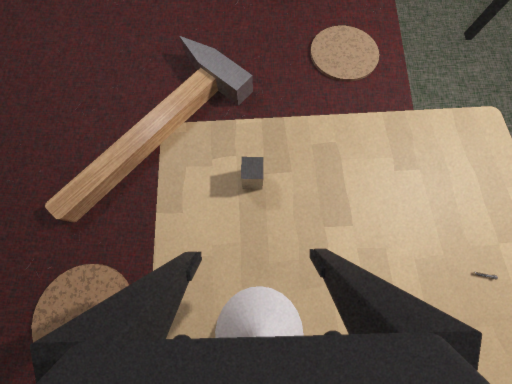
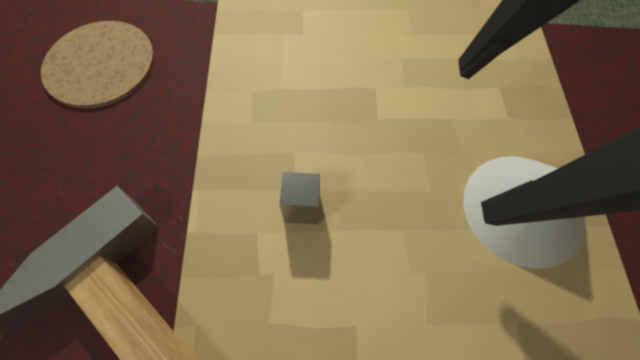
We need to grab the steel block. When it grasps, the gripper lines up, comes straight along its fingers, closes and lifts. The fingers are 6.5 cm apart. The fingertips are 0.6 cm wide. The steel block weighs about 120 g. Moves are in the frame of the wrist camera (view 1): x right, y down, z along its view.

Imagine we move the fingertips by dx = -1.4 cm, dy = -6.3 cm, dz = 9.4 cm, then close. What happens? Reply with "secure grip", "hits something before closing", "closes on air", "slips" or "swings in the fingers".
secure grip
